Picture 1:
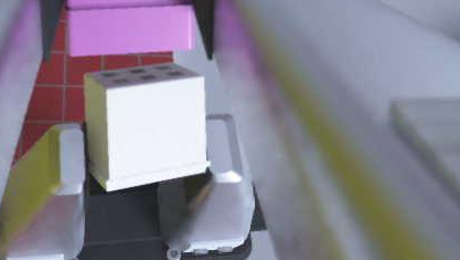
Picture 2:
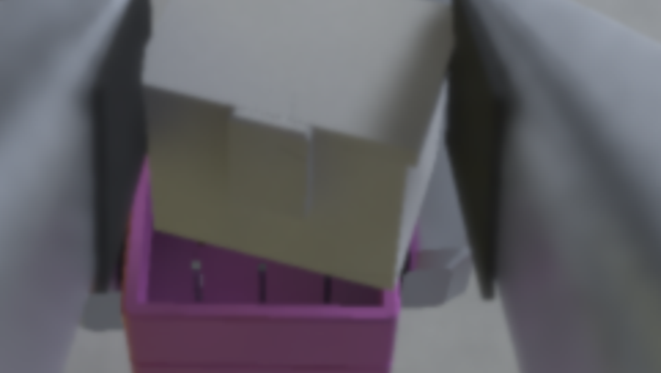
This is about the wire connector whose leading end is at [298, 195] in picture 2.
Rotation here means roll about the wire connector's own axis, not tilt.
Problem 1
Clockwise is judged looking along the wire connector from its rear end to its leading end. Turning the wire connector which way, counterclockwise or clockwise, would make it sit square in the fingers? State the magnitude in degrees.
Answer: Counterclockwise, 16.0 degrees
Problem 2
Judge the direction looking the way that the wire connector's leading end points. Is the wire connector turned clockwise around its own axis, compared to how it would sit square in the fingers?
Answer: Yes
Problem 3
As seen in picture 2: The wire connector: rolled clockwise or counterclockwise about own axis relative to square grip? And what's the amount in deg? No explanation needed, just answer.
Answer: Clockwise, 16.0 degrees
